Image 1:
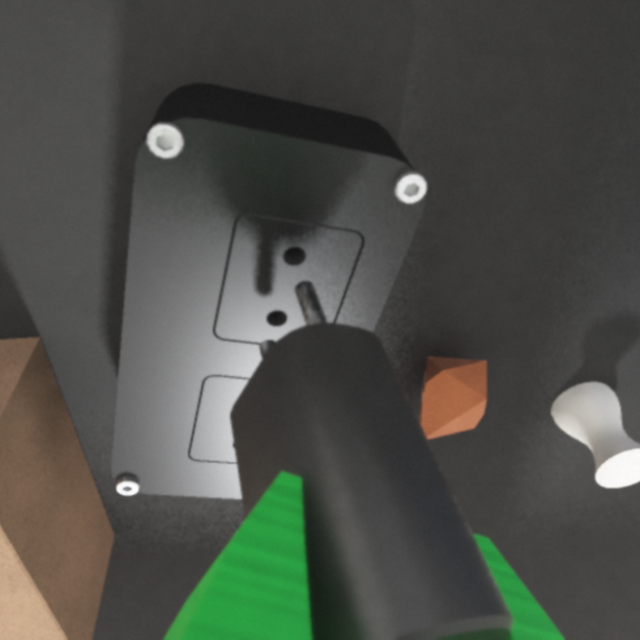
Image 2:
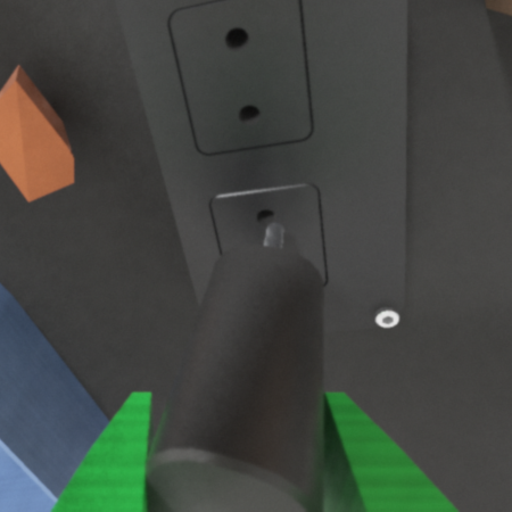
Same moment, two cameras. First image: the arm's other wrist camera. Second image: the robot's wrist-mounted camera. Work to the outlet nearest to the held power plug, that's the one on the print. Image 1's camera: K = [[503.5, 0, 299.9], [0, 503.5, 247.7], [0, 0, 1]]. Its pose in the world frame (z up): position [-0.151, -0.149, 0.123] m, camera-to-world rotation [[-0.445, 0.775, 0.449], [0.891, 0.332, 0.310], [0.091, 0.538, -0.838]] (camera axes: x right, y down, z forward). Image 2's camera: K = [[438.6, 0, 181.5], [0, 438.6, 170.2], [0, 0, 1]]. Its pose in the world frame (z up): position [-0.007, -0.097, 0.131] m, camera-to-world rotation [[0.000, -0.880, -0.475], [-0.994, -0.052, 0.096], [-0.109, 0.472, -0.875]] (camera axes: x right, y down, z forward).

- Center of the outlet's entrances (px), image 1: [285, 288]
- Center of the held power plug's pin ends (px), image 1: [284, 316]
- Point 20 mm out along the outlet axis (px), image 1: [291, 346]
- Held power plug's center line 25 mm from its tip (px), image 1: [312, 408]
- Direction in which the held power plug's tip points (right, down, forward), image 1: [-0.23, -0.60, 0.76]
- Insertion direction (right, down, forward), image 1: [-0.09, -0.54, 0.84]
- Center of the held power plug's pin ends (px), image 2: [272, 257]
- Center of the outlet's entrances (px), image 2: [270, 244]
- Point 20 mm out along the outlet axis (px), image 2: [275, 293]
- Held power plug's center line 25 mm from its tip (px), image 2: [261, 324]
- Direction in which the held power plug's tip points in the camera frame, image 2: [0.28, -0.44, 0.86]
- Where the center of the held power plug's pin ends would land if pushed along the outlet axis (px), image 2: [270, 239]
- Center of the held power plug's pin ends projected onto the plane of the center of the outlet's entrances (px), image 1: [282, 294]
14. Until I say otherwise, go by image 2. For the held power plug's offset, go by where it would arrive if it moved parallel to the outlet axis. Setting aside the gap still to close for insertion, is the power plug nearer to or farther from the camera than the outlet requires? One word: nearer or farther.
nearer
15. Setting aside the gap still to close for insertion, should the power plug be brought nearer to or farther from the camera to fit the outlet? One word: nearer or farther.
farther
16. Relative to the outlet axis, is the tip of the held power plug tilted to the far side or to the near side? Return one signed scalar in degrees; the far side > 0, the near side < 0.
+3
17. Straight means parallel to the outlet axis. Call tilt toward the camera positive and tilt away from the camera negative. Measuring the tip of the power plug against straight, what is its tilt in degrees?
-3°
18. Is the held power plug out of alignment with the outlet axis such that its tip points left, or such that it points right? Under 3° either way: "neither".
Right
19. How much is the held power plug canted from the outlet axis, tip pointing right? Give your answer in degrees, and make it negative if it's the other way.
+10
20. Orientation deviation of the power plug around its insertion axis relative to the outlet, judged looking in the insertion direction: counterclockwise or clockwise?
clockwise
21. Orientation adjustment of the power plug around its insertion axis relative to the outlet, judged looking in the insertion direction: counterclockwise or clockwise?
counterclockwise
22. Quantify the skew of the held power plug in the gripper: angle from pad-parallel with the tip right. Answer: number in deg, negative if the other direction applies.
+16
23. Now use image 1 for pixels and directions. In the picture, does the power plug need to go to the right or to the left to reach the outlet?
It needs to go to the right.
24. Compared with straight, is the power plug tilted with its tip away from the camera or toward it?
It's tilted with its tip toward the camera.
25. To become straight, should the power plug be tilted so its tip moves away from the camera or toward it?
It should be tilted so its tip moves away from the camera.
